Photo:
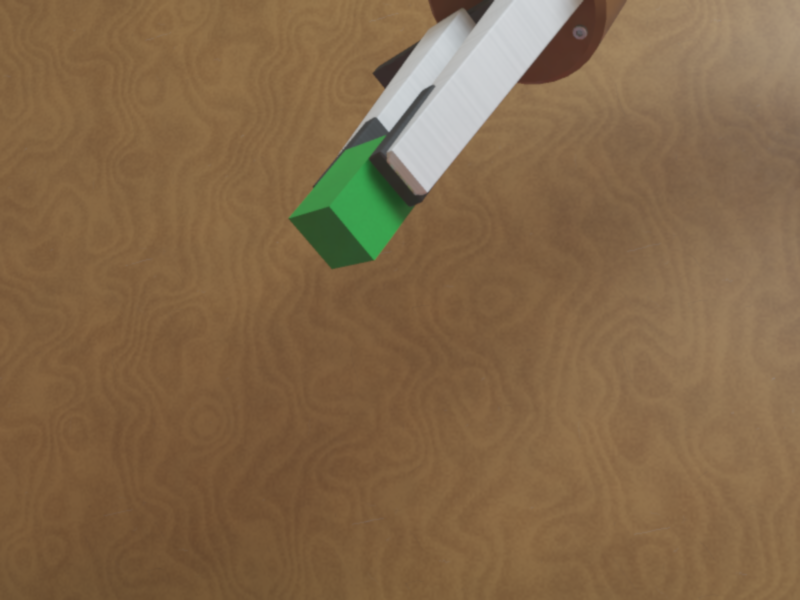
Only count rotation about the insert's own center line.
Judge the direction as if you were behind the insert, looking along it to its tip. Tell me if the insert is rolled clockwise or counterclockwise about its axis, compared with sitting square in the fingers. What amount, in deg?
counterclockwise, 4°
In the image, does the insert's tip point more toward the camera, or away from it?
toward
